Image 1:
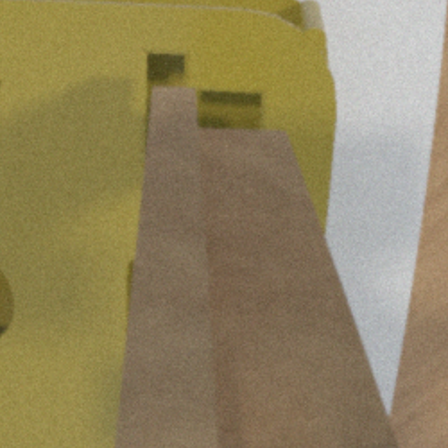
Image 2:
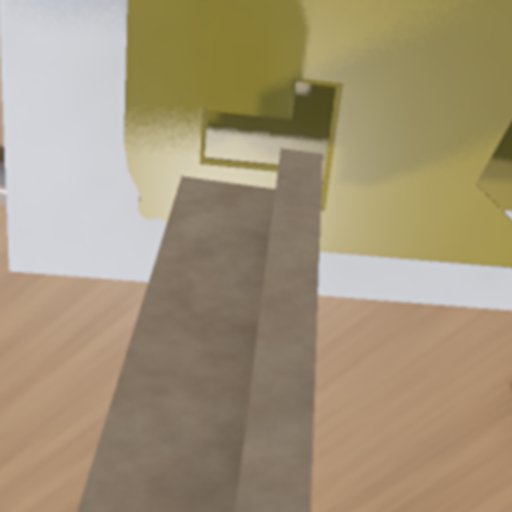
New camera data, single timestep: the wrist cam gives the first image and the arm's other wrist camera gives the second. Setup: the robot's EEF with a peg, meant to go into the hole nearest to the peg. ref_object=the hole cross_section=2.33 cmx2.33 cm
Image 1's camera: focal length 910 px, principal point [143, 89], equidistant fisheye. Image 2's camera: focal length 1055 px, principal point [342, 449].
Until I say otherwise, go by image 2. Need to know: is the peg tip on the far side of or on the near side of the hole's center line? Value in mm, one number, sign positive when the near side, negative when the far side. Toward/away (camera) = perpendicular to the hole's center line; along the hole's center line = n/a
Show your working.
Image 2: tip at [247, 207], hole at [268, 142]
Image 1: tip at [217, 151], hole at [202, 113]
Let g be the gap along the axis, d the offset away from image 2's camera, and s the offset to the right in image 2
s ≈ -5.1 mm
In image 2 it looks 9.8 mm out along the axis: 0.34 g + 0.94 d + 0.03 s = 9.8
In image 1 it looks 5.6 mm out along the axis: 0.32 g - 0.86 d + 0.4 s = 5.6
Solving: g = 26.5 mm, d = 1.0 mm
=> -1.0
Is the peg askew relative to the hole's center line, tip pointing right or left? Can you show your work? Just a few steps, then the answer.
Tip at [247, 207]
50 mm back along its center line: [221, 364]
If it were straight, that would be at [263, 358]
The difference has a component of 42.6 px left
At about 7.64 px/mm, that's 42.6 / 7.64 = 5.6 mm
Its back end leans asin(5.6 / 50) = 6° that way, so its tip points right
=> right
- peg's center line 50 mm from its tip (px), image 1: [234, 284]
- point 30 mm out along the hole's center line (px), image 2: [278, 205]
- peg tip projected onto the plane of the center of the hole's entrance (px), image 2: [242, 150]
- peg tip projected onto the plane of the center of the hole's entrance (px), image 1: [226, 104]
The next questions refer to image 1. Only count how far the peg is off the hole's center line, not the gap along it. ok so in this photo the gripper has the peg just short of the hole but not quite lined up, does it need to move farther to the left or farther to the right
farther to the left
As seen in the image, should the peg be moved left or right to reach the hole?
Left
